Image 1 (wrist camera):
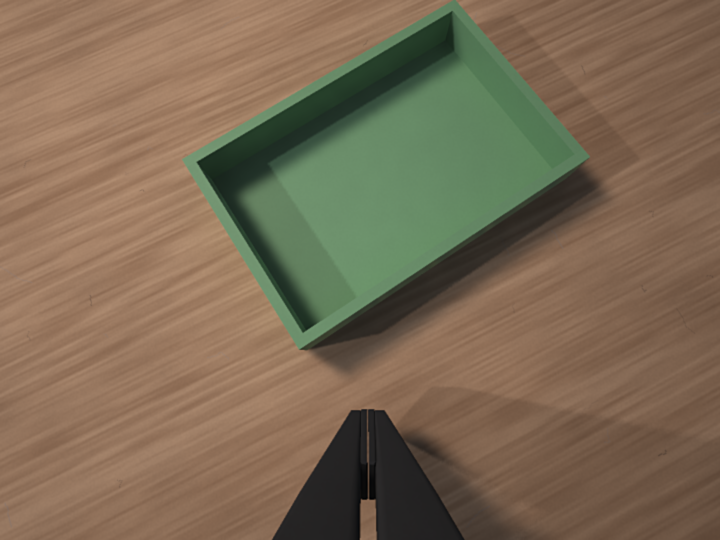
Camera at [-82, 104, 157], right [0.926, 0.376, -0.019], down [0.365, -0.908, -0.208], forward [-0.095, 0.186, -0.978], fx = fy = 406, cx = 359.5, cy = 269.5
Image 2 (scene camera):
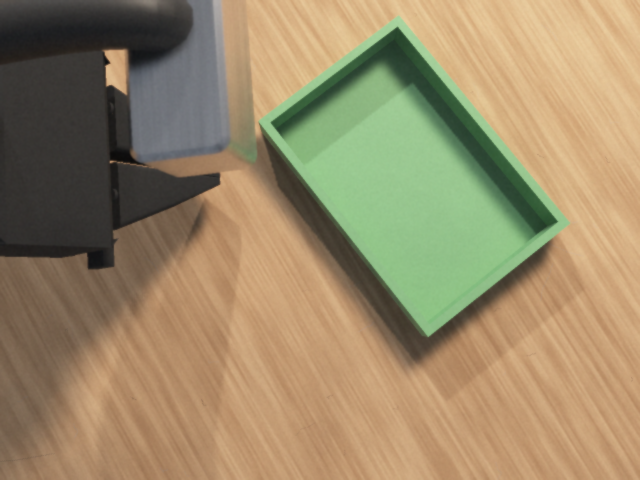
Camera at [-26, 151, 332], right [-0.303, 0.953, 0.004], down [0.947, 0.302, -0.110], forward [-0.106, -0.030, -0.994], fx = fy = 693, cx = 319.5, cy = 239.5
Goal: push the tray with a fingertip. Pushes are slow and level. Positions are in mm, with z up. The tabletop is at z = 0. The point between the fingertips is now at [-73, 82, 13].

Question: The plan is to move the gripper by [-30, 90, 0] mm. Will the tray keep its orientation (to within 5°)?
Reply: No.

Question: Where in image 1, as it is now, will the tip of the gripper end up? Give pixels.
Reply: [383, 166]

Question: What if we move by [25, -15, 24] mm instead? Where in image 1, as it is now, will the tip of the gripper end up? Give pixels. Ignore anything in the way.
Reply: [432, 534]

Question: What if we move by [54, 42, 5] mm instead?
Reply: [566, 370]

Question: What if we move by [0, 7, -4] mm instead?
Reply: [375, 405]

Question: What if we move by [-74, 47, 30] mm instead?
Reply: [196, 193]
